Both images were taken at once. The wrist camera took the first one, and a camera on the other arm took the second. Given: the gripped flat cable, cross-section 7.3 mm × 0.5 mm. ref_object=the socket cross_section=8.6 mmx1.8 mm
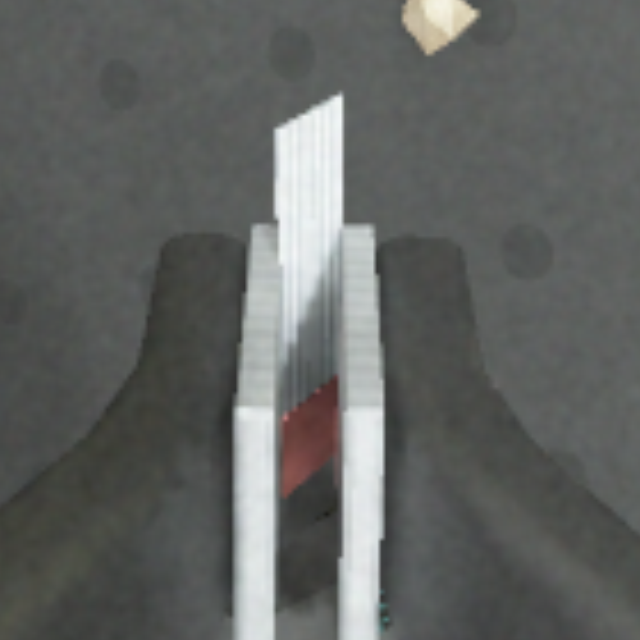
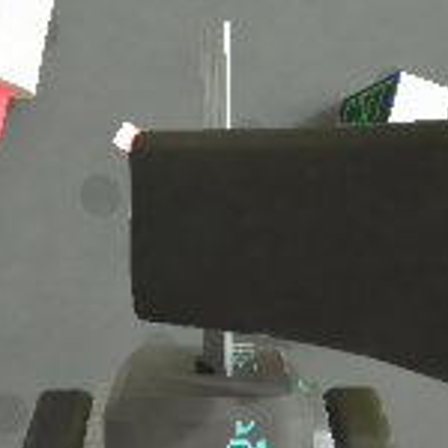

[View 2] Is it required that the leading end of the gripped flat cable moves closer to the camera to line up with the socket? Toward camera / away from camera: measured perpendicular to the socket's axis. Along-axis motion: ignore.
No
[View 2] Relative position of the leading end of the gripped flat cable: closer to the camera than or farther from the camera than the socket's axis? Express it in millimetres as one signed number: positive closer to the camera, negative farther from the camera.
2.5
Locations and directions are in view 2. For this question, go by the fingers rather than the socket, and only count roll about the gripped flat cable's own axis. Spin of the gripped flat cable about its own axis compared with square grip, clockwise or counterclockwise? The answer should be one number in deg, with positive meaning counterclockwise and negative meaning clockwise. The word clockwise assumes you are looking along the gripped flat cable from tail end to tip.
-31
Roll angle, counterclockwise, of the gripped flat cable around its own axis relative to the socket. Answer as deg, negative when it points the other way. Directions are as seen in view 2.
17
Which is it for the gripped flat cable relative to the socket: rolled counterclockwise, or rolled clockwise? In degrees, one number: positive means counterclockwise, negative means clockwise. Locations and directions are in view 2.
17
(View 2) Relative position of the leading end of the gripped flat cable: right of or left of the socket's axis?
Right
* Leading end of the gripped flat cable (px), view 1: (309, 521)
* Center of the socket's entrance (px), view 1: (326, 504)
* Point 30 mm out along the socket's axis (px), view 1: (330, 91)
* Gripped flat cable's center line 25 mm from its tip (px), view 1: (311, 179)
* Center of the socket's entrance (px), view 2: (205, 364)
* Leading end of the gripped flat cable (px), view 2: (216, 368)
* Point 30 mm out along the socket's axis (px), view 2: (202, 23)
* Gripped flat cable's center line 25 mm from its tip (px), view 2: (215, 81)
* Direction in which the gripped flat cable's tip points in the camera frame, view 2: [0.01, 0.96, 0.27]
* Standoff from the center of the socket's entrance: 0.2 mm
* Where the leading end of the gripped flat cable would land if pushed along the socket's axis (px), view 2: (216, 370)
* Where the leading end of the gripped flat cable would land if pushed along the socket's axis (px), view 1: (309, 523)
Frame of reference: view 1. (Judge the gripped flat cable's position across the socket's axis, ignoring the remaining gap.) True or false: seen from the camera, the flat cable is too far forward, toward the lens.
True
